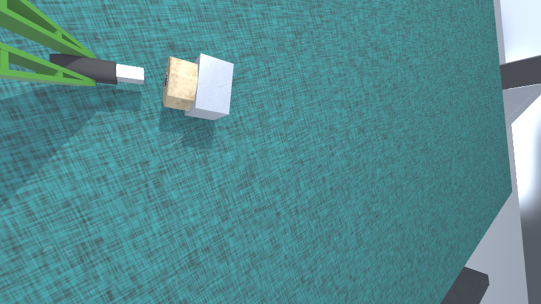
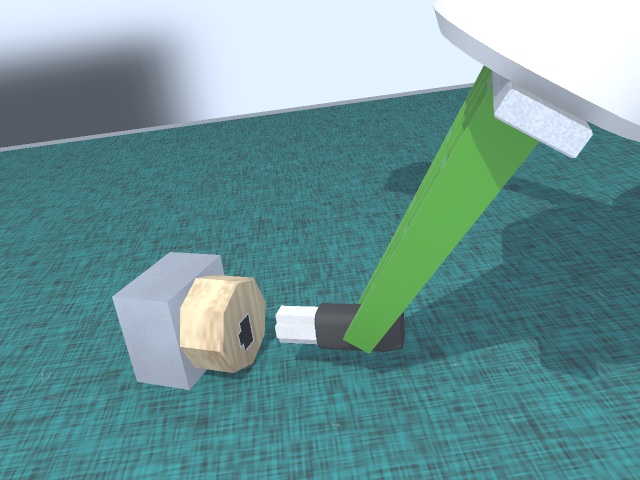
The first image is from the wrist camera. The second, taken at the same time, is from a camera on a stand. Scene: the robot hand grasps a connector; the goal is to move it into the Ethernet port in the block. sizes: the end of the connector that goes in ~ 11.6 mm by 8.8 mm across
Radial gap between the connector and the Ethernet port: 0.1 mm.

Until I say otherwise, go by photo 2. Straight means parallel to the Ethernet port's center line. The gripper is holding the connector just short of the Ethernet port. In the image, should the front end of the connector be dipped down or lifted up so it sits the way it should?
up
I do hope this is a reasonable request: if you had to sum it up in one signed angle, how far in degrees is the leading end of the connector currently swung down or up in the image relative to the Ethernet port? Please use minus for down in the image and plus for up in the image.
-3°
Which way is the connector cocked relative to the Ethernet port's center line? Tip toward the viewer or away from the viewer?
toward
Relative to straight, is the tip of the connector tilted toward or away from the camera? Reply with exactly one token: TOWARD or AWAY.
TOWARD
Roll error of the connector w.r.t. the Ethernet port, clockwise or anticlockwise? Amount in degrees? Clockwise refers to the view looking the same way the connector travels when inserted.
0 degrees
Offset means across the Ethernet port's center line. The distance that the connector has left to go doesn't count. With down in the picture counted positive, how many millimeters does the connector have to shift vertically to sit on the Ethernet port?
4.3 mm
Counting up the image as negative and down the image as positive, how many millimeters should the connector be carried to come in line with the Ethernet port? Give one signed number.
+4.3 mm
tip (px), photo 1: (143, 77)
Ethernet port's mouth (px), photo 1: (165, 81)
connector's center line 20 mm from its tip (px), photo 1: (106, 72)
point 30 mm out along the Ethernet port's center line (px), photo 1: (114, 69)
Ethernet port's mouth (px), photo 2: (246, 332)
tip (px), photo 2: (280, 324)
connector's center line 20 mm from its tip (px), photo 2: (333, 326)
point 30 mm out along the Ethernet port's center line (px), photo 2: (321, 340)
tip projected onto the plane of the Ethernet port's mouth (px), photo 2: (246, 320)
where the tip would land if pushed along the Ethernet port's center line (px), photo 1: (166, 82)
